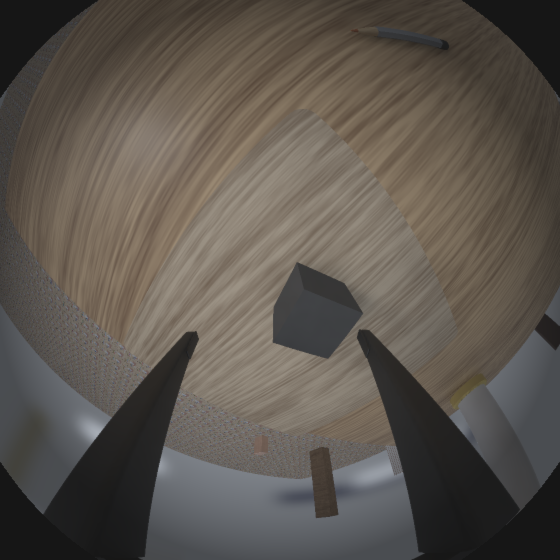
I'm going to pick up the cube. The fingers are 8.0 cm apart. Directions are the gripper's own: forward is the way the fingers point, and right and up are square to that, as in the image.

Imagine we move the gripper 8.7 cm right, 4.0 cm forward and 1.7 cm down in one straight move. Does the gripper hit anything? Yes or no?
Yes
